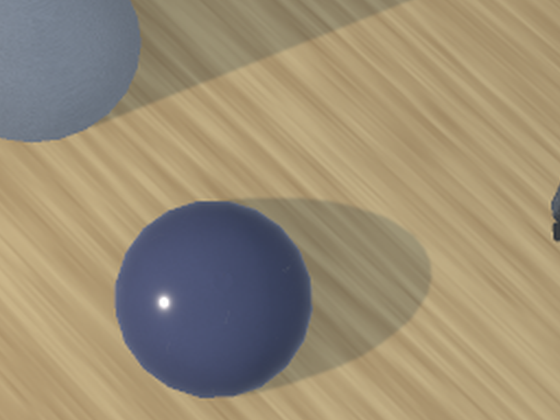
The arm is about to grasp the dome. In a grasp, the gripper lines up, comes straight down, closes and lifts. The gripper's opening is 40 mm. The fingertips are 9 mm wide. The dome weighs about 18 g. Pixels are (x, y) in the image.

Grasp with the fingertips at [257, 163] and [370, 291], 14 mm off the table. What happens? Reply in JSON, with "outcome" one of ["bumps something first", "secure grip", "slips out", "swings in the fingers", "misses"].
{"outcome": "misses"}
